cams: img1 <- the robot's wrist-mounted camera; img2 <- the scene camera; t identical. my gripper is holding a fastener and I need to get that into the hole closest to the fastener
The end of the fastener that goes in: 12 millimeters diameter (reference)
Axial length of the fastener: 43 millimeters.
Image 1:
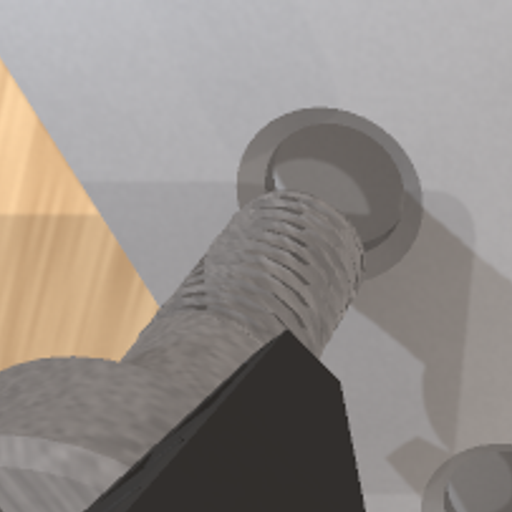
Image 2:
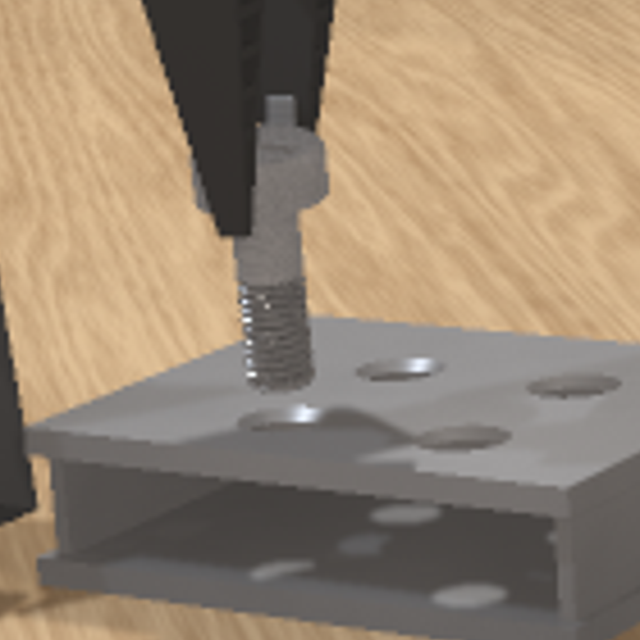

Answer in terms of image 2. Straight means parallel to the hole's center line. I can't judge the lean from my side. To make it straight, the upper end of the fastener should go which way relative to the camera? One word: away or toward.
away
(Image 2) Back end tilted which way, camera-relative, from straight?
Toward the camera.
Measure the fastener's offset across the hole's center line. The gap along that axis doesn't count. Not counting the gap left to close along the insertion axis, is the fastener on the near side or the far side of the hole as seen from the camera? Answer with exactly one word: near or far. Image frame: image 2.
near
